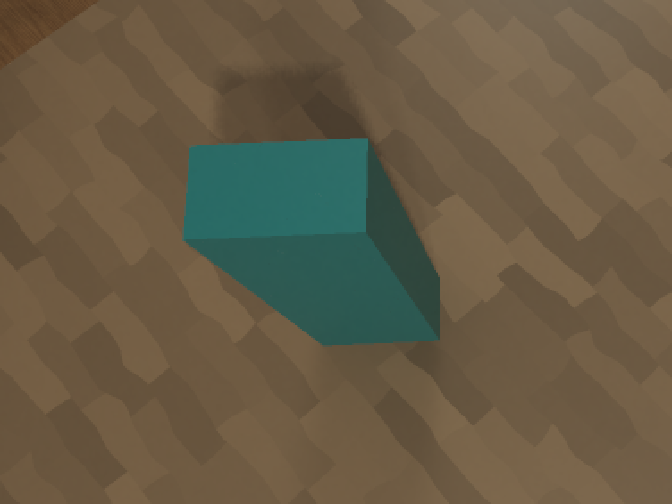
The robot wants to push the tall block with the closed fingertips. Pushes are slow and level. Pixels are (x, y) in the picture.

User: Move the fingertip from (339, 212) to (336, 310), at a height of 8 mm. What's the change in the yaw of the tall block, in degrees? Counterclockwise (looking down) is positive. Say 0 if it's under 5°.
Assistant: 44
